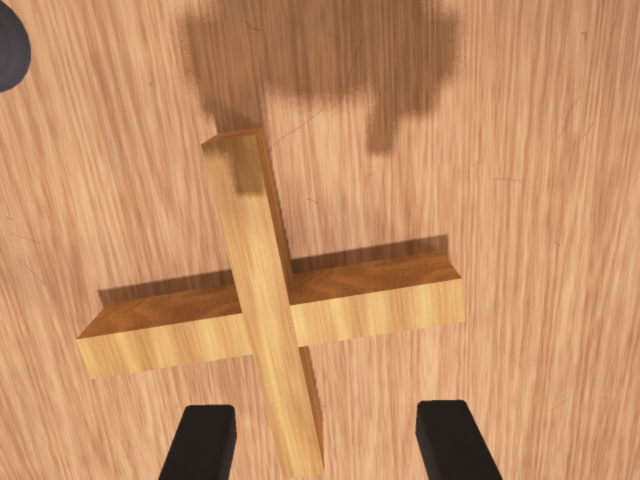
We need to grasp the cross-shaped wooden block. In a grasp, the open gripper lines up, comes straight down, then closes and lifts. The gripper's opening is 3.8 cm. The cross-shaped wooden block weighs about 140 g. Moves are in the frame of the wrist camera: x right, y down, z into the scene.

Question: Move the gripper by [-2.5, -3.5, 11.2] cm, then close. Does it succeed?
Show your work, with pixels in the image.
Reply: Open fingertips: [225, 247] and [309, 246]
Their height above the table: 1.6 cm
Way in: clear.
The fingers overlap it by 1.8 cm from their tips.
Width at the pads: 2.1 cm
Once gripped, the pads press on it about 5° from head-on.
Weight: about 140 g
Center of mass: [273, 311], 3.3 cm horizontally from the middle of where it's gripped
The pads can hold that.
Answer: Yes.

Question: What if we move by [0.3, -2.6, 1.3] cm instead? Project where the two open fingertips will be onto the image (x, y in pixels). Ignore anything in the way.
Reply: [259, 289] and [416, 287]

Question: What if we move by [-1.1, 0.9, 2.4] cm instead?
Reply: [210, 419] and [354, 416]

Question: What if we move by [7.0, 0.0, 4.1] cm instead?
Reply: [494, 365] and [619, 363]

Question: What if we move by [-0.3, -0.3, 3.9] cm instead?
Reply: [251, 359] and [378, 357]
